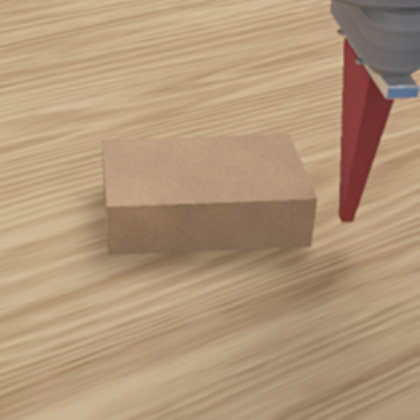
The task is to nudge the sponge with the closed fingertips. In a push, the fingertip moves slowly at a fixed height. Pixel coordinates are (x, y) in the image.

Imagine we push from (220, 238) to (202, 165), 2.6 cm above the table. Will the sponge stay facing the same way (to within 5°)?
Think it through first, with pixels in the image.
In the image, it goes mostly up.
The center of mass is at (203, 191). Projected to the push's height, it's at (203, 174).
The push's line passes through the center of mass.
Pushing up, through the center of mass, slides it with almost no turn.
Answer: Yes.
